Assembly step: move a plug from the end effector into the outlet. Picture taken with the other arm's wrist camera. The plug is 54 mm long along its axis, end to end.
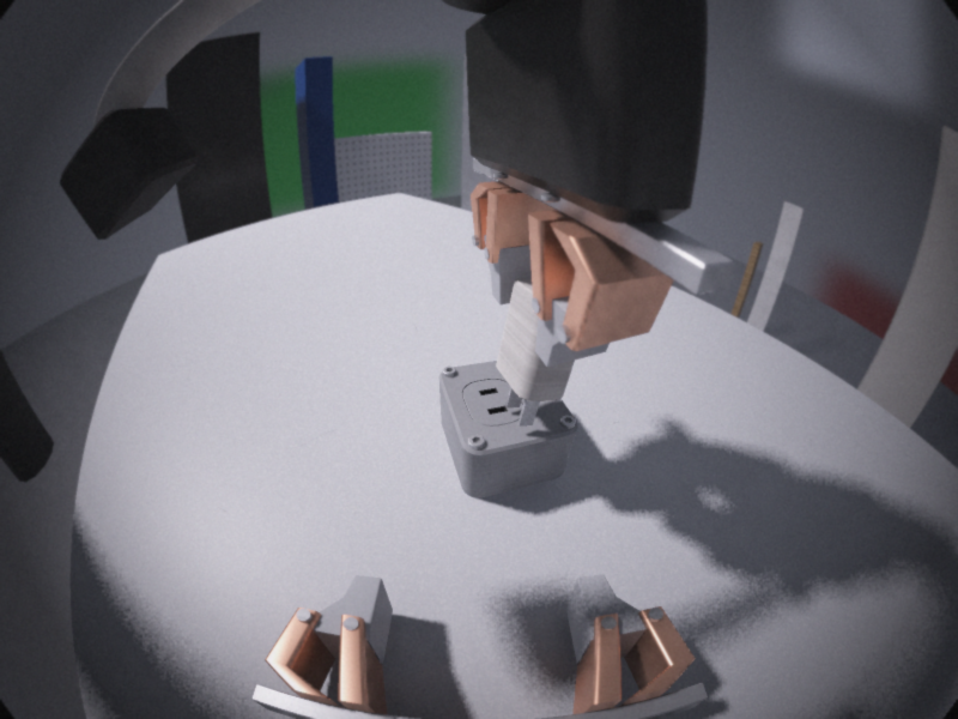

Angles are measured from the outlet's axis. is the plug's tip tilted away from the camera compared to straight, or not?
no
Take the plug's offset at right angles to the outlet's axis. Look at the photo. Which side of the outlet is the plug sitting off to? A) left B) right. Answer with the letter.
B
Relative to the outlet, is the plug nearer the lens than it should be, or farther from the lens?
Nearer
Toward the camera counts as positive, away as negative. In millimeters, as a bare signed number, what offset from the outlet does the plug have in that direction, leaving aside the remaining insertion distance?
11.2
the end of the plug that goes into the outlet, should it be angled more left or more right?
right
